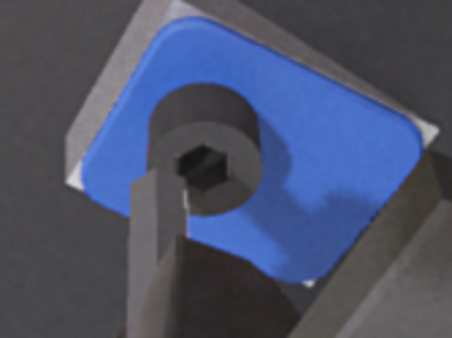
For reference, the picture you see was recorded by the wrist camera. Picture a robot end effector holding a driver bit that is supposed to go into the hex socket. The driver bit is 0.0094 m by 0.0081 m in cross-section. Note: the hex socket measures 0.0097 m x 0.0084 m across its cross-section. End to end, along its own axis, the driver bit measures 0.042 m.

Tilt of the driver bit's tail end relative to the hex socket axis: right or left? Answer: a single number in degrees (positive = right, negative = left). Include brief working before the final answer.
Leading end at x=159, y=190
10 mm back along its center line: x=159, y=231
If it were straight, that would be at x=157, y=232
The difference has a component of 1.9 px right
At about 6.96 px/mm, that's 1.9 / 6.96 = 0.3 mm
Its tail end leans asin(0.3 / 10) = 2° that way, so its leading end points left
So: +2
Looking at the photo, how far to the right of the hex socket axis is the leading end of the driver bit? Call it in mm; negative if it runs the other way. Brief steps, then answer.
Leading end at x=159, y=190, hex socket at x=204, y=171
Gap along the axis ≈ 14.9 mm
Pushed straight in, it lands at x=160, y=135
Its miss has a component of 43.5 px left
Scale that way ≈ 6.12 px/mm
Offset = 43.5 / 6.12 = 7.1 mm
So: -7.1
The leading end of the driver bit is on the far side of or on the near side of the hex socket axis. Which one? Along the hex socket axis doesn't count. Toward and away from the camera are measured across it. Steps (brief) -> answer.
Leading end at x=159, y=190, hex socket at x=204, y=171
Gap along the axis ≈ 14.9 mm
Pushed straight in, it lands at x=160, y=135
Its miss has a component of 35.1 px to the near side
Scale that way ≈ 5.06 px/mm
Offset = 35.1 / 5.06 = 6.9 mm
So: Near side
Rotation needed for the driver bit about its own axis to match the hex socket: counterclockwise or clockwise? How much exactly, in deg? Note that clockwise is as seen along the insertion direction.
Clockwise, 3°
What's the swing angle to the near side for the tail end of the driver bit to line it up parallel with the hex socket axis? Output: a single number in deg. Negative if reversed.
-1
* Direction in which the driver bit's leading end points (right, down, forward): [-0.03, -0.63, 0.78]
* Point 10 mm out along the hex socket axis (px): x=204, y=207
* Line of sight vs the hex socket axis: 35°
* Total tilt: 2°
